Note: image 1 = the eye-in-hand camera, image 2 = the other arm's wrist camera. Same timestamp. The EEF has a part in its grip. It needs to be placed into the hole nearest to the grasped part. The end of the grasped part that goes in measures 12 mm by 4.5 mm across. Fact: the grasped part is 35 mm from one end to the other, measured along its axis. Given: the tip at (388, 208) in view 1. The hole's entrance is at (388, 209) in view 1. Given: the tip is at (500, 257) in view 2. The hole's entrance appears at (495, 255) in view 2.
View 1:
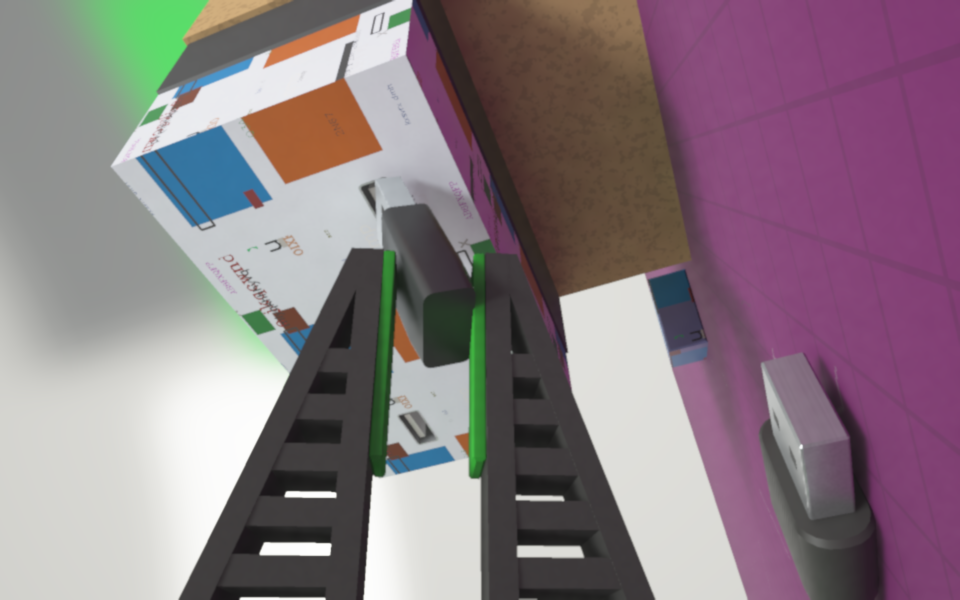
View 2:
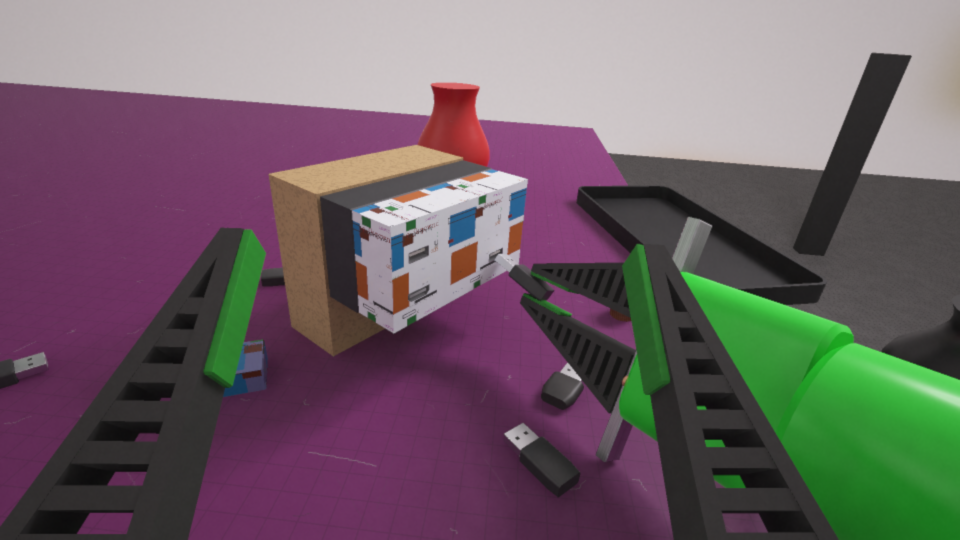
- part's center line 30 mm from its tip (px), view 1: (437, 306)
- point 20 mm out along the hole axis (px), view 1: (379, 283)
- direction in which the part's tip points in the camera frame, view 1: [-0.33, -0.57, 0.75]
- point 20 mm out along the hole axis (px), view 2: (524, 266)
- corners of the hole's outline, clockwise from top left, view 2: (489, 254), (502, 247), (502, 255), (488, 262)
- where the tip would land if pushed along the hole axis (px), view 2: (497, 255)
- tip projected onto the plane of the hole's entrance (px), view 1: (389, 200)

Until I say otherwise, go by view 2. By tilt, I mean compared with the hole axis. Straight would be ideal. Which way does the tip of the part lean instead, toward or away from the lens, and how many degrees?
Toward the lens, 9.0°

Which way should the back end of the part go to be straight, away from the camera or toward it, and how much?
Toward the camera, 9.0 degrees.

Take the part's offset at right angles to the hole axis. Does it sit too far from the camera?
Yes.

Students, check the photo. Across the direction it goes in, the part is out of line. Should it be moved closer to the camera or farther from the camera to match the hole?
Closer

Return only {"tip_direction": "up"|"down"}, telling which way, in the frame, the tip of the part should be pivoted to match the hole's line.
{"tip_direction": "down"}

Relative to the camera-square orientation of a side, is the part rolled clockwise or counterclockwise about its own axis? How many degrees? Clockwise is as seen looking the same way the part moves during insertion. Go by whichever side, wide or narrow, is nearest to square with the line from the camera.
counterclockwise, 14.1°

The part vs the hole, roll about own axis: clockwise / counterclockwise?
clockwise

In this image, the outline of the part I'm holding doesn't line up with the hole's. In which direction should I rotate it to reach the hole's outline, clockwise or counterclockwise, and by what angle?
Counterclockwise, 24.4°.
